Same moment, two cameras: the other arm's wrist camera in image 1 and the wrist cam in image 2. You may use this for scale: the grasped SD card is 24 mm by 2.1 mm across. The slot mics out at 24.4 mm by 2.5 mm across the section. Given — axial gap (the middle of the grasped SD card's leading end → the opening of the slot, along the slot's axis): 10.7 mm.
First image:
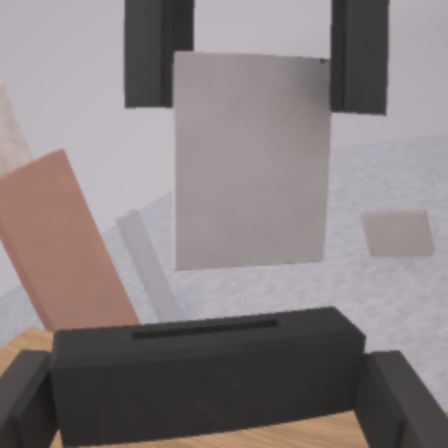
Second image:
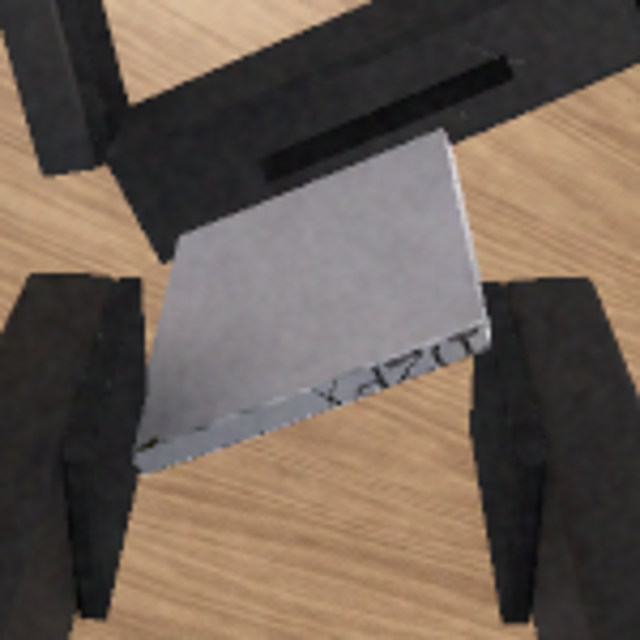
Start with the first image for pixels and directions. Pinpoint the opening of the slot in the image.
(207, 329)
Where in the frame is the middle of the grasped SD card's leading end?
(250, 264)
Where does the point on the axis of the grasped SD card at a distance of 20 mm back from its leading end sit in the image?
(254, 135)
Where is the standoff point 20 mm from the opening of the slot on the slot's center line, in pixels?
(208, 207)
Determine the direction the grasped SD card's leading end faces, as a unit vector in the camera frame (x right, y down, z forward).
[-0.01, 0.97, 0.25]
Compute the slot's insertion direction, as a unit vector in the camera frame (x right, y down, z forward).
[-0.01, 0.96, 0.27]
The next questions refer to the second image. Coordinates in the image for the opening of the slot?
(384, 120)
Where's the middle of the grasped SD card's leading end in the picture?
(313, 193)
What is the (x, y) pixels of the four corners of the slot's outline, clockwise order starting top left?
(255, 160), (504, 54), (515, 78), (267, 184)
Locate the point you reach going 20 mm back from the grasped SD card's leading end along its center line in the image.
(310, 310)
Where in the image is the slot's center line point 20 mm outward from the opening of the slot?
(394, 209)
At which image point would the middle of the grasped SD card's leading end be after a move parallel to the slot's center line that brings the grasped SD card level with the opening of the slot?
(315, 147)
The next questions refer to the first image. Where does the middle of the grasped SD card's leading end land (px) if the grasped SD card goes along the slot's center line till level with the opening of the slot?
(248, 326)
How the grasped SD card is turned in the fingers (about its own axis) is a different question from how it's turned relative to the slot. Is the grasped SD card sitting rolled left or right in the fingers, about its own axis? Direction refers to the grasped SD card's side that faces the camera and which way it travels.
right
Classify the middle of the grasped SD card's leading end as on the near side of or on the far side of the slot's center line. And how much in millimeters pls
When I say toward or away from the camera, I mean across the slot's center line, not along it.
1.6 mm to the far side
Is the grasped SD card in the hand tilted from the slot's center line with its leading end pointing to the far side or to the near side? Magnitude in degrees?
1.1 degrees to the near side
